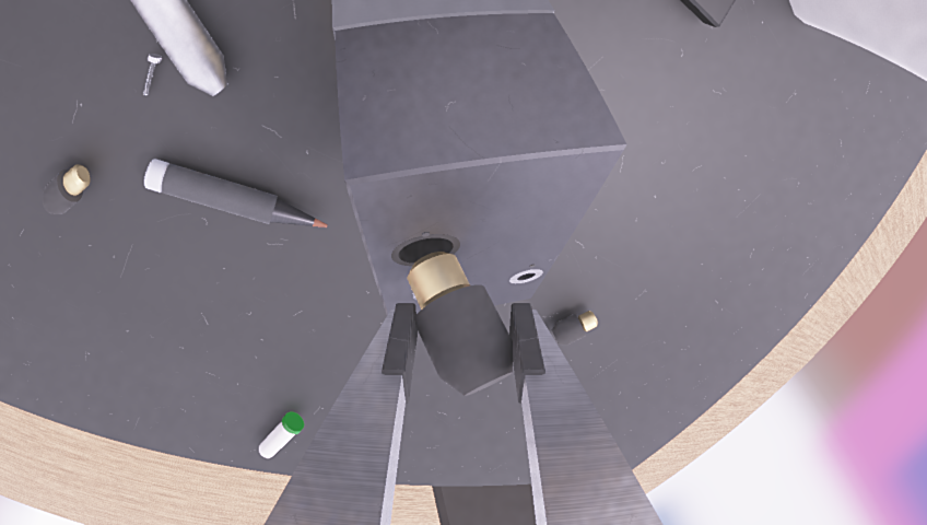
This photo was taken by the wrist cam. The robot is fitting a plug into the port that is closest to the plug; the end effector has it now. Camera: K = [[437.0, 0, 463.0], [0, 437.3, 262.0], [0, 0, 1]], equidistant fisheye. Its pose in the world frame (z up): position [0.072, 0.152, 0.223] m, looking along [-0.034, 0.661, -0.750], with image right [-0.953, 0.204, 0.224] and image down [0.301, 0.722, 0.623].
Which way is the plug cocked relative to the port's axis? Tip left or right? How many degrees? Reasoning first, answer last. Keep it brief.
Tip at (428,262)
30 mm back along its center line: (475,358)
If it were straight, that would be at (450,366)
The difference has a component of 26.0 px right
At about 3.84 px/mm, that's 26.0 / 3.84 = 6.8 mm
Its tail end leans asin(6.8 / 30) = 13° that way, so its tip points left
So: Left, 13°
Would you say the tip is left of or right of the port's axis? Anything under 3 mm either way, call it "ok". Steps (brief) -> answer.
Tip at (428,262), port at (425,251)
Gap along the axis ≈ 1.3 mm
Pushed straight in, it lands at (427,257)
Its miss has a component of 0.5 px right
Scale that way ≈ 3.6 px/mm
Offset = 0.5 / 3.6 = 0.1 mm
So: ok
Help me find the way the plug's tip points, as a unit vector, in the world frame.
[0.15, -0.47, -0.87]
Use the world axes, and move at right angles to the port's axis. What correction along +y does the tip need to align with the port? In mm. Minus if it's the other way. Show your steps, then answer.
Move right ≈ -0.1 mm, along [-0.99, 0.11, 0.03]
Move farther from the camera ≈ -4.8 mm, along [0.08, 0.89, -0.45]
y: -0.1 × 0.11 + -4.8 × 0.89 = -4.3 mm
So: -4.3
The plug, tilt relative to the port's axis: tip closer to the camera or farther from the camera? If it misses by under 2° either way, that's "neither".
neither
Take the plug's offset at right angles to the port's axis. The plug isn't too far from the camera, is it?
Yes, it is.
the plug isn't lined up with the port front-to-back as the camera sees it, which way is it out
back, away from the camera
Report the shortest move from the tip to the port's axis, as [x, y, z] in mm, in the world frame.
[-0.2, -4.2, 2.2]
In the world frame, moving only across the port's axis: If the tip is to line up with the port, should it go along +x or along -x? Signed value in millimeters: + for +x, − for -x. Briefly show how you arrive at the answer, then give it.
Move right ≈ -0.1 mm, along [-0.99, 0.11, 0.03]
Move farther from the camera ≈ -4.8 mm, along [0.08, 0.89, -0.45]
x: -0.1 × -0.99 + -4.8 × 0.08 = -0.3 mm
So: -0.3
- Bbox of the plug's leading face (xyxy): [411, 251, 445, 271]
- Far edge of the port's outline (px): (428,261)
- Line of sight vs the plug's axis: 68°
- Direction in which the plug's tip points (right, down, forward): [-0.43, -0.84, 0.34]
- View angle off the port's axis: 66°
